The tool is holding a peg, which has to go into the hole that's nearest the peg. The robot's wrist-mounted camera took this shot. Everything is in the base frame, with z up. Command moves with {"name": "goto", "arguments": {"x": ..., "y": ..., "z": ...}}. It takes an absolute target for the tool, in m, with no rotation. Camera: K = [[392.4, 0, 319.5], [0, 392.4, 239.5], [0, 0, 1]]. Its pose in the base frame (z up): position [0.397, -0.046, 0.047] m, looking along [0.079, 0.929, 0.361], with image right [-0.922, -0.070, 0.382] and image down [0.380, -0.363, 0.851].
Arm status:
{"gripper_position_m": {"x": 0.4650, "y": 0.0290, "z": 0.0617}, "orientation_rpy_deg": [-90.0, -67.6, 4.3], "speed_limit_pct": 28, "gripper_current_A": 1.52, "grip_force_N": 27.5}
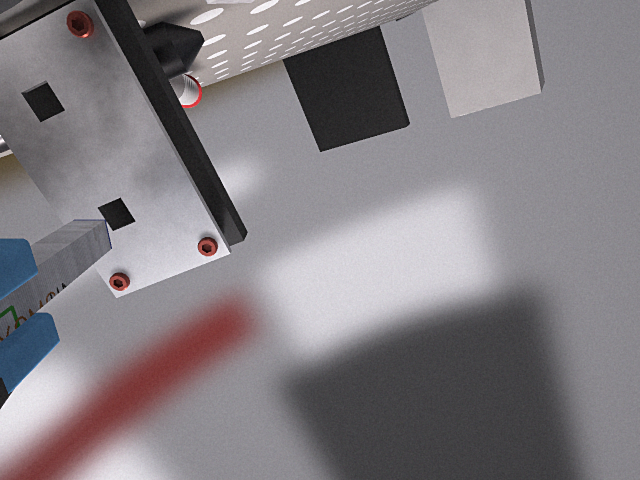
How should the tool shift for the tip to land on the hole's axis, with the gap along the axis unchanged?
{"name": "goto", "arguments": {"x": 0.4689, "y": 0.0293, "z": 0.0616}}
